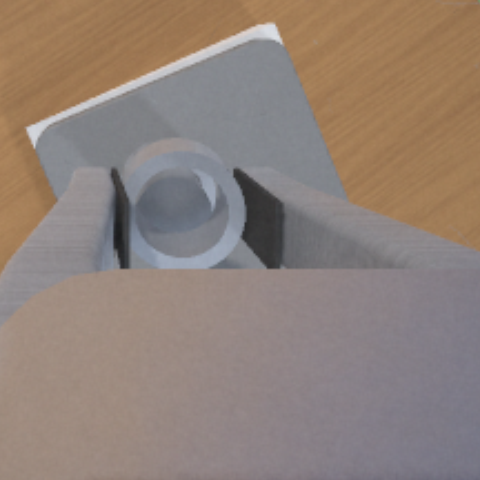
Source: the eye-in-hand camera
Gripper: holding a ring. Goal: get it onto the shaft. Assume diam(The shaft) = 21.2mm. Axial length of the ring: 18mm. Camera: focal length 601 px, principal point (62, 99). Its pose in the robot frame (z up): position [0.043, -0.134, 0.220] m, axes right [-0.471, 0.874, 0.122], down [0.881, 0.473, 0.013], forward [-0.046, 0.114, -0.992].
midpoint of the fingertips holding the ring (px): (174, 197)
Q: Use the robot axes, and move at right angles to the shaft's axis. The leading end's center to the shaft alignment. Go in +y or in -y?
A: +y
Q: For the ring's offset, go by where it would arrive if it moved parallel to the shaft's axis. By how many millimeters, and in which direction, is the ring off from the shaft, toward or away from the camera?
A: 8.3 mm toward the camera
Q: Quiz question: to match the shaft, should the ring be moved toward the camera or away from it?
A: Away from it
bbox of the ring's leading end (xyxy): [120, 137, 233, 246]
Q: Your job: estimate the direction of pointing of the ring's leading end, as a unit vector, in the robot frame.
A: [-0.20, 0.17, -0.97]
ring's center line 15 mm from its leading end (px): (180, 208)
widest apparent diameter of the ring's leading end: 112 px
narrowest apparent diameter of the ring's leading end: 107 px
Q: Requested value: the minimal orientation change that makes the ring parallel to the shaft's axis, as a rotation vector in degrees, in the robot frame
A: [-2, -1, 0]
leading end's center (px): (176, 192)
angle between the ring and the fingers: 7°
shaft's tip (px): (174, 214)
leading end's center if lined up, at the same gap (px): (177, 224)
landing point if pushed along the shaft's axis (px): (173, 184)
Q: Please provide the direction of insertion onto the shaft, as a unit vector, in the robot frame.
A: [-0.18, 0.14, -0.97]
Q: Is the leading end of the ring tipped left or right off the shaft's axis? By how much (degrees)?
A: right, 2°
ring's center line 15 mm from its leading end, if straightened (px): (182, 208)
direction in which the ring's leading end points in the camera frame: [0.13, -0.10, 0.99]
